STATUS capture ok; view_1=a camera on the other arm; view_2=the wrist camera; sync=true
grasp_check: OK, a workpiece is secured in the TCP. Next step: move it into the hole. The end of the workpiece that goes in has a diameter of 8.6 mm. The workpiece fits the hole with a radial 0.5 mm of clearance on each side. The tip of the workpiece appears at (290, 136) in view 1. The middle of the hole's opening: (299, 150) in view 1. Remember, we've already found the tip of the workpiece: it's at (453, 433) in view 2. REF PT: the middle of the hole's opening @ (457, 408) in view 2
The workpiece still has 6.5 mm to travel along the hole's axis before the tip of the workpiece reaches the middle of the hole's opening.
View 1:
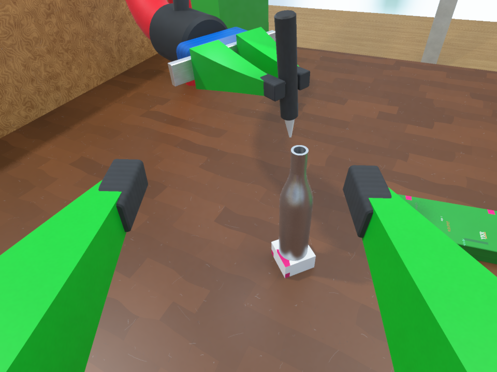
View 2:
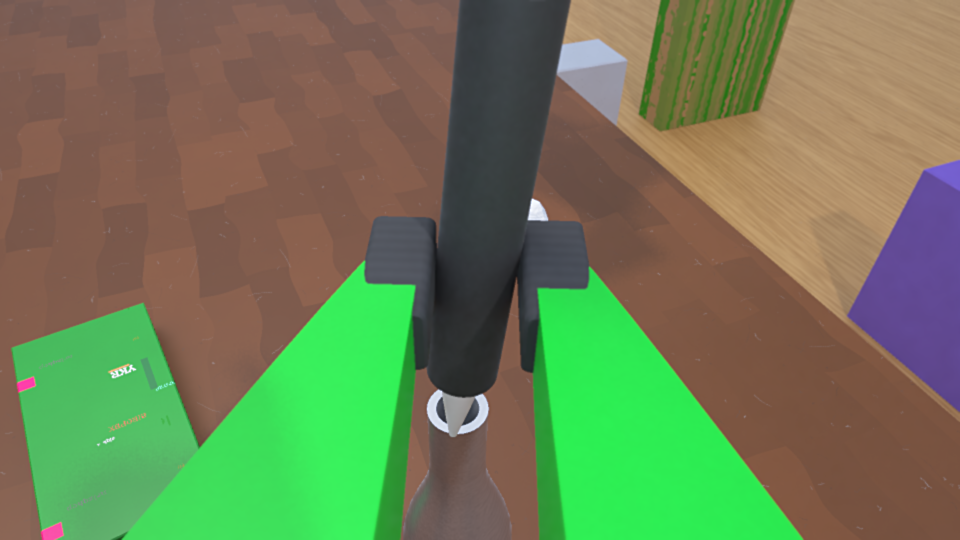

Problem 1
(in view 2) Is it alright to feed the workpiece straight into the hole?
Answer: Not yet. Tilt the workpiece's top 5.0° left, pivoting on its tip. Shift the workpiece 1.0 mm right and 11.3 mm away from the camera. Then slide it straight in.
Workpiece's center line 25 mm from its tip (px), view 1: (289, 109)
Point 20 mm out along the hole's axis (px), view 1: (301, 128)
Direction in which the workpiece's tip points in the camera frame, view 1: [0.13, 0.70, 0.70]
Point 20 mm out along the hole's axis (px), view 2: (457, 346)
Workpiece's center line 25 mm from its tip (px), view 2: (464, 350)
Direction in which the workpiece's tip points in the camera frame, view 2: [-0.11, 0.75, 0.65]
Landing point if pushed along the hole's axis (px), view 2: (453, 452)
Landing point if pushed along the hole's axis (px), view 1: (290, 143)
